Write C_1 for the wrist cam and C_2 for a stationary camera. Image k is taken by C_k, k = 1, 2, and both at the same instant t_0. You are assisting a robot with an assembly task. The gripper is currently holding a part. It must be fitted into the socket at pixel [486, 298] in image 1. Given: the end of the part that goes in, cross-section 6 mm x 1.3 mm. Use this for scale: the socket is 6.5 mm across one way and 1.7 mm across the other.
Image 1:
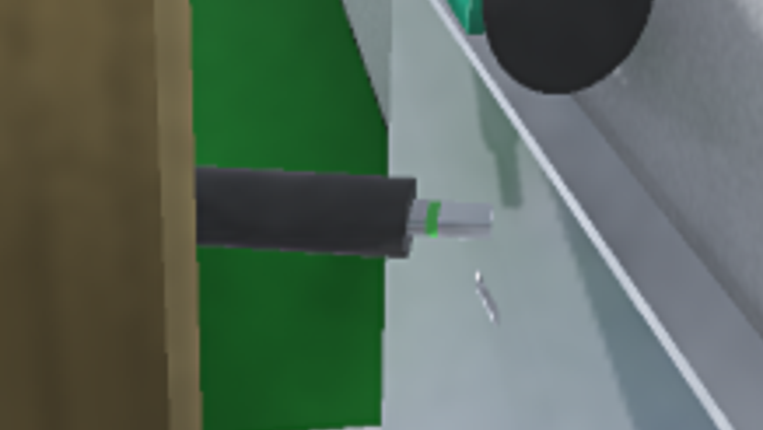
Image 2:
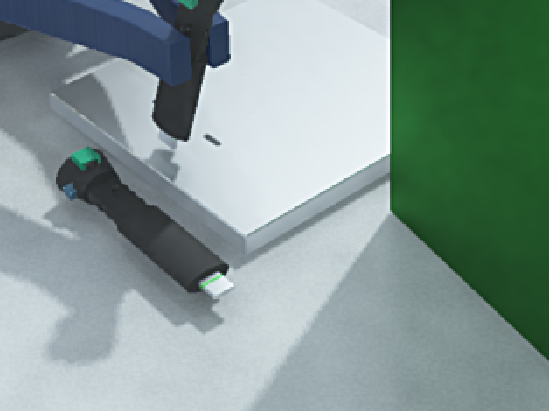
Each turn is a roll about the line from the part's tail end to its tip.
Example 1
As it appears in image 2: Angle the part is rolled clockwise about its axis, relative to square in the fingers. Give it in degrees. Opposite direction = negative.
-15
